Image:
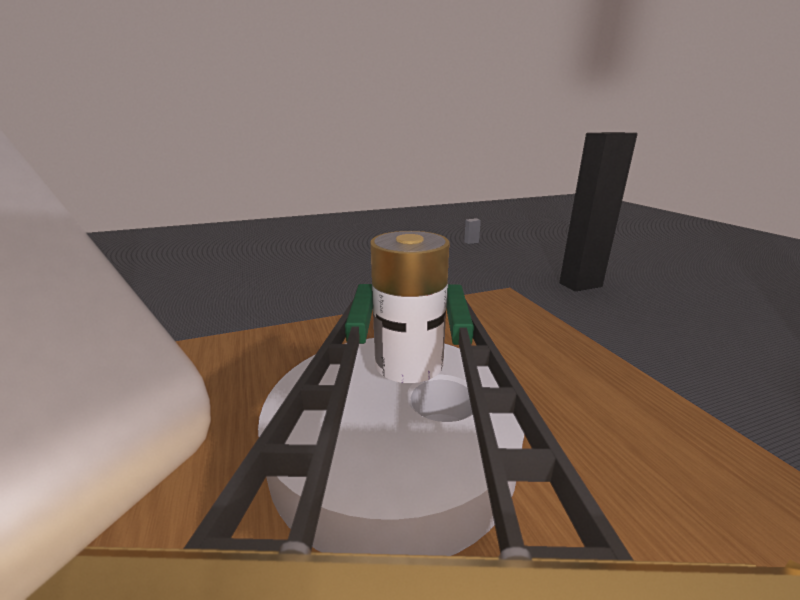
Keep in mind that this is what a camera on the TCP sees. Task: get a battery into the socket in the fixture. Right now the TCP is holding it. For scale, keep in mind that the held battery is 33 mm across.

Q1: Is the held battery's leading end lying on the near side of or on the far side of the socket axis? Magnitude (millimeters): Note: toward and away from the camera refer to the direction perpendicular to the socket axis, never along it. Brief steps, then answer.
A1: Leading end at (409, 362), socket at (443, 396)
Gap along the axis ≈ 25.2 mm
Pushed straight in, it lands at (409, 404)
Its miss has a component of 9.6 px to the near side
Scale that way ≈ 1.26 px/mm
Offset = 9.6 / 1.26 = 7.6 mm
Final answer: near side, 7.6 mm
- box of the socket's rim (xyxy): [410, 376, 476, 419]
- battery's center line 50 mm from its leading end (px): (409, 265)
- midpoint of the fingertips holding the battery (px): (409, 292)
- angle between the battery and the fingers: 90°
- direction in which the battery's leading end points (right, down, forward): [0.01, 0.91, 0.42]
